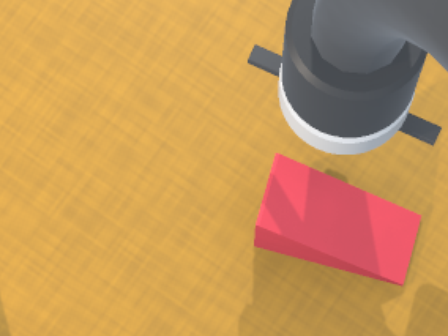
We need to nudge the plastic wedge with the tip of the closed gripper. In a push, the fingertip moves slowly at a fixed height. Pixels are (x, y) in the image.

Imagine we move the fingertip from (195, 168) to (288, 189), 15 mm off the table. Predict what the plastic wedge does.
It slides, and turns clockwise by about 15° (seen from above).
